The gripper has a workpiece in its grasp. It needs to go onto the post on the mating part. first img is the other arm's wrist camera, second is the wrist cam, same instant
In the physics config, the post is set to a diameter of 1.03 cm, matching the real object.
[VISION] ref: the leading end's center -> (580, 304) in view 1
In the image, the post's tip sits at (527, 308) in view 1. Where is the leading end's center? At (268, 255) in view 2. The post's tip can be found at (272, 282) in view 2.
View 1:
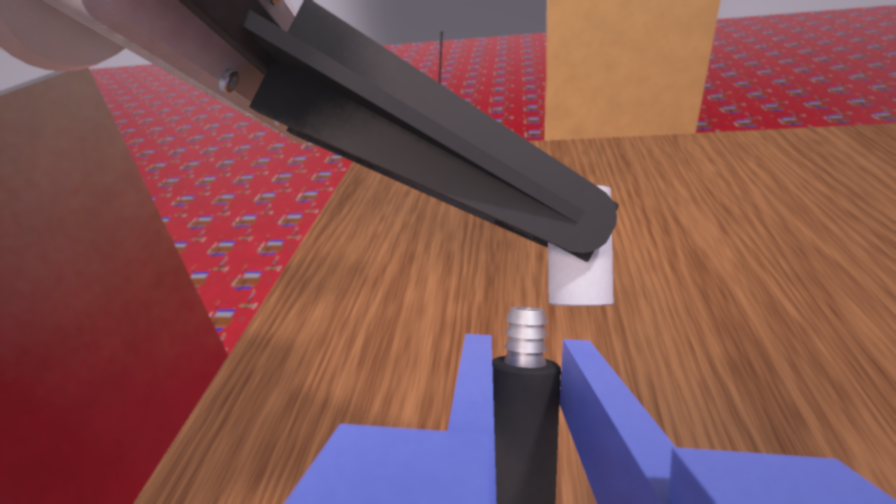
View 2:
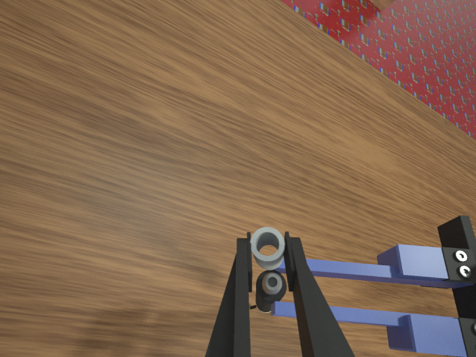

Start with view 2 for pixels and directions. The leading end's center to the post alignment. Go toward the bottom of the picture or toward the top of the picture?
down
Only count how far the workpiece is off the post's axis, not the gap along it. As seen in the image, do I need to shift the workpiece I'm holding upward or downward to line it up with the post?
downward
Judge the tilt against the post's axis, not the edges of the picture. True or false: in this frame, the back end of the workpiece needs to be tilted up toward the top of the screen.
True
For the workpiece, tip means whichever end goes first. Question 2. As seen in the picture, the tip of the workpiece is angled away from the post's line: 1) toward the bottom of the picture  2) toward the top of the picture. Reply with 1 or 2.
2
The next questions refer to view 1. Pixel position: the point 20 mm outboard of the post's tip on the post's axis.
(530, 226)
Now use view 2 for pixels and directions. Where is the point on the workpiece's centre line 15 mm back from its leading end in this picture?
(268, 249)
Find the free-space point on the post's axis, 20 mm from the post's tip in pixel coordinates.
(274, 275)
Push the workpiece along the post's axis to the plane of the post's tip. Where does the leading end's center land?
(268, 255)
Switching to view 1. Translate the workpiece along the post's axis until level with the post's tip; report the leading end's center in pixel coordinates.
(580, 309)
